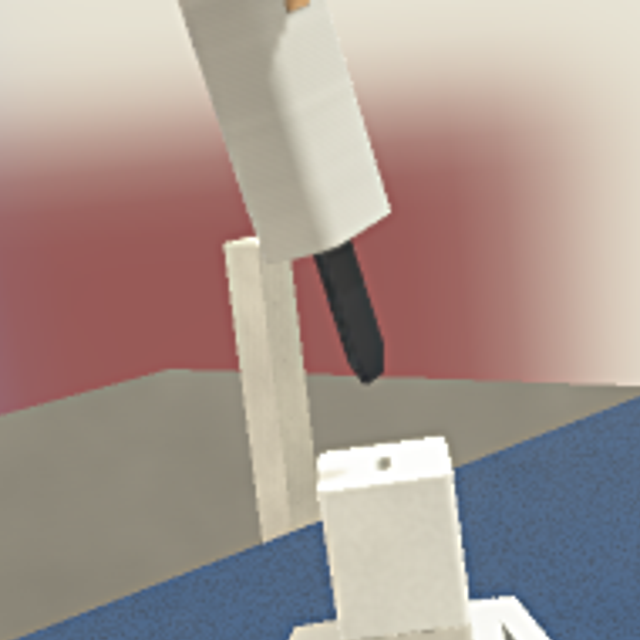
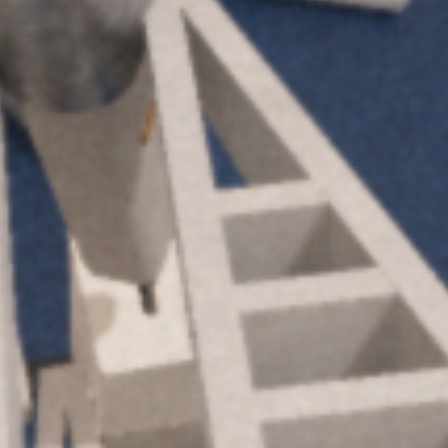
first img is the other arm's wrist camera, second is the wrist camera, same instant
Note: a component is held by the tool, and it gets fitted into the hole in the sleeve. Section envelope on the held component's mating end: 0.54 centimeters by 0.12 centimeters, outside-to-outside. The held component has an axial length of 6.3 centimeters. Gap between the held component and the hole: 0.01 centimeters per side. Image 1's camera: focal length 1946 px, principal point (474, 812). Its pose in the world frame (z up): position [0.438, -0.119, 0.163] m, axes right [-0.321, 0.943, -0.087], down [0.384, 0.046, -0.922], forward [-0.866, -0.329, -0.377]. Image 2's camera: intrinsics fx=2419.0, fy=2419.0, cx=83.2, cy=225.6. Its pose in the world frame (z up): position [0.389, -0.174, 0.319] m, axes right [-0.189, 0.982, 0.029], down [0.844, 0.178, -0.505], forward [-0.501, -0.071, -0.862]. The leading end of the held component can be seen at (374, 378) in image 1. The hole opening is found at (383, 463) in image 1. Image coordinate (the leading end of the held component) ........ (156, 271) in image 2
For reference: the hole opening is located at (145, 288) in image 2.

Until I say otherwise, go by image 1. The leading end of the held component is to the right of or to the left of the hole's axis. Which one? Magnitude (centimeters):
right, 0.02 cm

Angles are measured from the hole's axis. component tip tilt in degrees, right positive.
9.7

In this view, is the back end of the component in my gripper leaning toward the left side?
Yes

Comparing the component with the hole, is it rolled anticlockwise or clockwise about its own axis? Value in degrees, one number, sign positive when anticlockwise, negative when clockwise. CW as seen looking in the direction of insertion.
-28.3

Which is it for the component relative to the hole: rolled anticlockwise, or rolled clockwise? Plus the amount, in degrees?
clockwise, 28.3°
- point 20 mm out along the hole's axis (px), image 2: (149, 173)
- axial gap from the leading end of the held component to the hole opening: 0.76 cm
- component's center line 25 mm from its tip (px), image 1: (275, 68)
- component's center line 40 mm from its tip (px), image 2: (81, 47)
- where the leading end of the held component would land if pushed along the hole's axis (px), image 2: (154, 312)

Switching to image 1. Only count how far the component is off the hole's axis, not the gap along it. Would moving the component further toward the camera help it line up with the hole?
No

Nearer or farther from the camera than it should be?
nearer

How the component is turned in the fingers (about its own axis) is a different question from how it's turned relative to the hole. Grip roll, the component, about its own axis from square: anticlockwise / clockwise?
clockwise
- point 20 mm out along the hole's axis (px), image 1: (348, 221)
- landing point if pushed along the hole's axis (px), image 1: (387, 468)

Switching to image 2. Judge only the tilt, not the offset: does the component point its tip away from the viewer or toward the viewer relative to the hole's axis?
away

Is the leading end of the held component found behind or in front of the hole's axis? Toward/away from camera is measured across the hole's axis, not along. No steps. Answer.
in front
